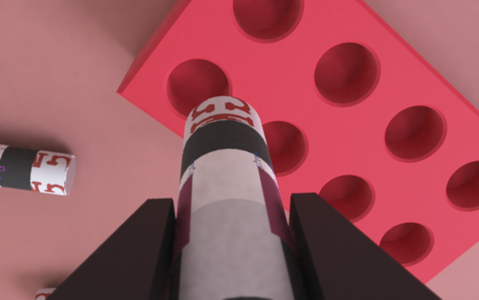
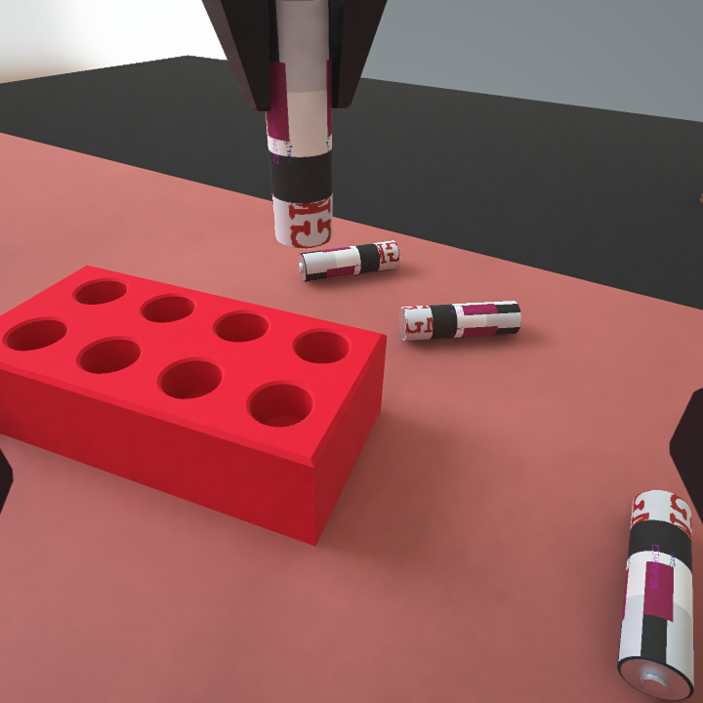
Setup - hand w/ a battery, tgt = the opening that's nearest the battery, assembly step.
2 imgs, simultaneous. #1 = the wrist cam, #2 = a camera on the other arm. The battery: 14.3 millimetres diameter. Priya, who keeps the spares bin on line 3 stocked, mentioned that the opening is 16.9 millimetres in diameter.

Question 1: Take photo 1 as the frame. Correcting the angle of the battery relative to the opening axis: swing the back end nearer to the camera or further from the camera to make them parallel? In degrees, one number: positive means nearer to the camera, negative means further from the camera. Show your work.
Leading end at (223, 131)
30 mm back along its center line: (231, 227)
If it were straight, that would be at (227, 227)
The difference has a component of 0.3 px nearer to the camera
At about 6.39 px/mm, that's 0.3 / 6.39 = 0.0 mm
Its back end leans asin(0.0 / 30) = 0° that way
Final answer: 0
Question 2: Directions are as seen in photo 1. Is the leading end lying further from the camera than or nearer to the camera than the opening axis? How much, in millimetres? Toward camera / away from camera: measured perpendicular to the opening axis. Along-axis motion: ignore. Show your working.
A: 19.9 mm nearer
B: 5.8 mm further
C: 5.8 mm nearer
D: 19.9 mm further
Photo 1: leading end at (223, 131), opening at (197, 90)
Photo 2: leading end at (304, 236), opening at (322, 345)
Let g be the gap along the axis, d the offset away from photo 1's camera, and s the offset to the right in photo 1
s ≈ 5.8 mm
In photo 1 it looks 6.9 mm out along the axis: 0.33 g + 0.94 d - 0.07 s = 6.9
In photo 2 it looks 27.2 mm out along the axis: 0.81 g + 0.58 d - 0.13 s = 27.2
Solving: g = 38.7 mm, d = -5.8 mm
Final answer: C
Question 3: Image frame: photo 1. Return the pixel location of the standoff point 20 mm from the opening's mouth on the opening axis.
(195, 120)
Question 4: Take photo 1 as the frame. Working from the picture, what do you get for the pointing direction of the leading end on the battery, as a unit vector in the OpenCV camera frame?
[-0.06, -0.45, 0.89]
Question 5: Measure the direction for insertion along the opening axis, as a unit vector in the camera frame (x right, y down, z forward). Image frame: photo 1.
[-0.05, -0.45, 0.89]
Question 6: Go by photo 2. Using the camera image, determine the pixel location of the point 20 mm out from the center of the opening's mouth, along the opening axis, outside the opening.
(321, 288)
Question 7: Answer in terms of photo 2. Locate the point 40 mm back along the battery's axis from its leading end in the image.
(296, 54)
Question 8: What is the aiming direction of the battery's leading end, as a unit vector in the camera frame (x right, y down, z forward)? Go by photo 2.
[-0.01, 0.80, 0.61]
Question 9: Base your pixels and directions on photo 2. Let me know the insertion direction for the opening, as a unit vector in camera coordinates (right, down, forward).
[-0.03, 0.80, 0.60]
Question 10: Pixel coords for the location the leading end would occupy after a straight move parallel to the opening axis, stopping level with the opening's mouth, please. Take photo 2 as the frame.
(307, 359)
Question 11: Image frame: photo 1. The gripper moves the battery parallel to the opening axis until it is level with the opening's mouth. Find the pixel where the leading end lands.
(220, 69)
